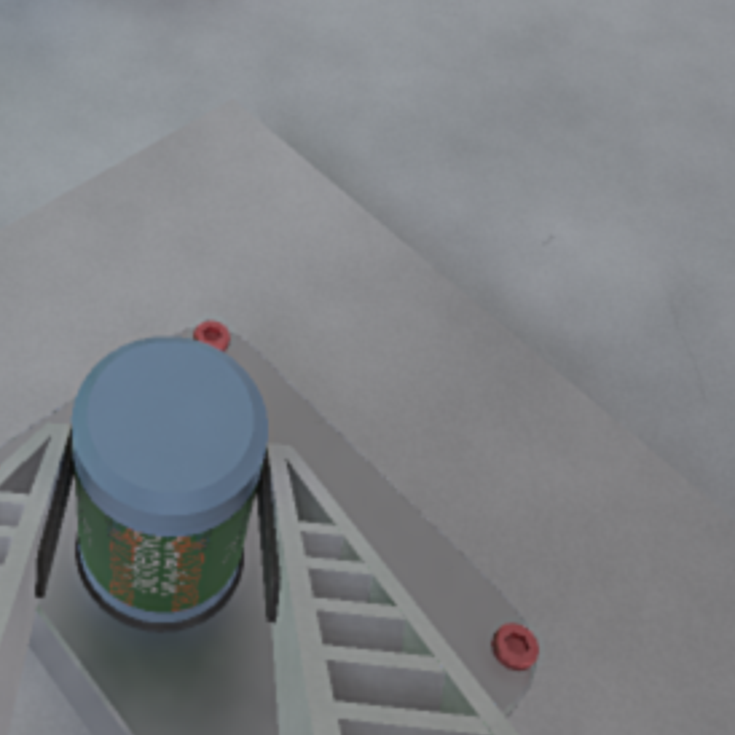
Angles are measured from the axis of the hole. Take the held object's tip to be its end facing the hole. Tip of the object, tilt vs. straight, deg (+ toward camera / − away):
-3.8°
